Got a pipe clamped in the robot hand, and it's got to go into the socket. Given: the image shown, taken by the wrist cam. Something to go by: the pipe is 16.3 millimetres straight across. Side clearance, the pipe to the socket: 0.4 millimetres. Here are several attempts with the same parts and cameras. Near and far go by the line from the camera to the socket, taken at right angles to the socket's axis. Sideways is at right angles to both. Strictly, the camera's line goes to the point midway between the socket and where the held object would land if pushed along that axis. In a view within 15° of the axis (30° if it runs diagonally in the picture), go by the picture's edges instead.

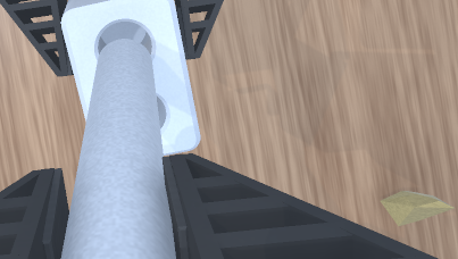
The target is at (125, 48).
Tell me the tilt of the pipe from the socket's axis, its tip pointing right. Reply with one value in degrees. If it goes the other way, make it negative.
3

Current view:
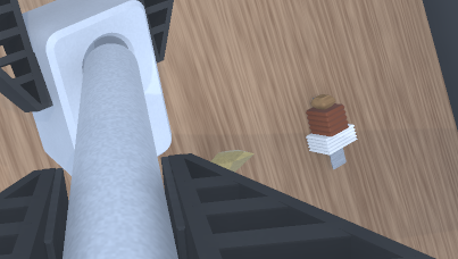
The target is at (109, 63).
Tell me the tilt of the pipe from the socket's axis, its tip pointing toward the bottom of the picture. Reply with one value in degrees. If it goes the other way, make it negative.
-18

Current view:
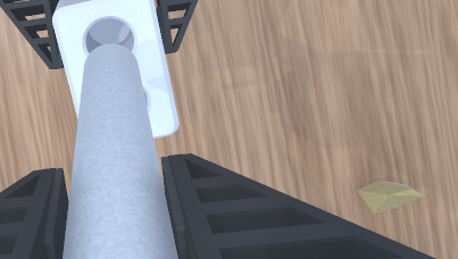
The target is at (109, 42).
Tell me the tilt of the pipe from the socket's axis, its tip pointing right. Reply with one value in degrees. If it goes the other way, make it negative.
0

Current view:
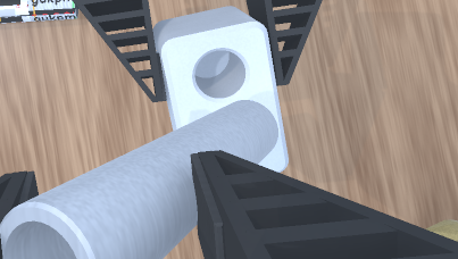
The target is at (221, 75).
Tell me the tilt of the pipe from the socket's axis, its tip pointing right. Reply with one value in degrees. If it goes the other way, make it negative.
31

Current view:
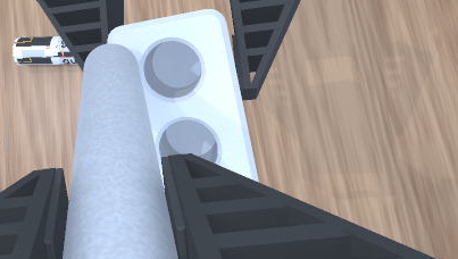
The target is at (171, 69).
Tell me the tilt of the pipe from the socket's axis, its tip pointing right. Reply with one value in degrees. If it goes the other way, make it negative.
-12

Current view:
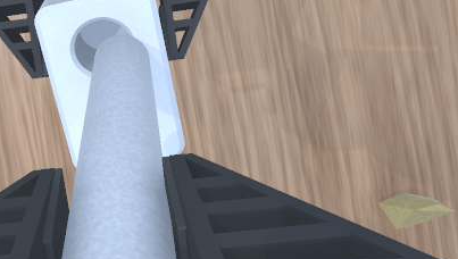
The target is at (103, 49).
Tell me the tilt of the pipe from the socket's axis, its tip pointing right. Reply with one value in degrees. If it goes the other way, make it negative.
2

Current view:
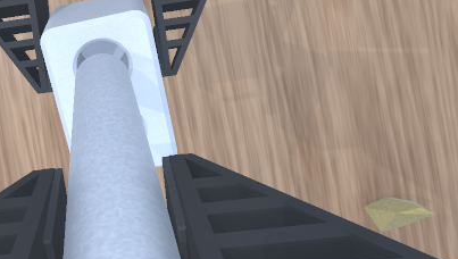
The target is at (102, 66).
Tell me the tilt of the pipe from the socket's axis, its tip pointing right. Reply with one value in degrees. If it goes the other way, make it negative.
-2

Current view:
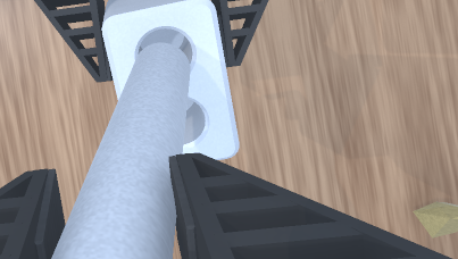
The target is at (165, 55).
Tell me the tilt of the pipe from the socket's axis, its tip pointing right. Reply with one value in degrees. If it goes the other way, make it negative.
9
